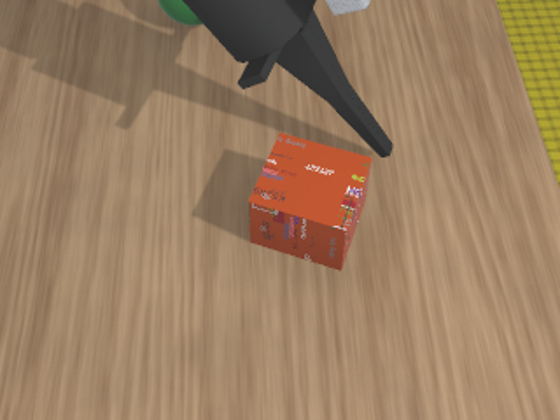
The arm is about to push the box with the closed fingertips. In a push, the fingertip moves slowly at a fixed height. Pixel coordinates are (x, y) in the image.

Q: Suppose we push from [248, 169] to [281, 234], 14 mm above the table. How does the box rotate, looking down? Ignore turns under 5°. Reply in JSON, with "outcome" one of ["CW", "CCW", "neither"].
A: {"outcome": "CCW"}
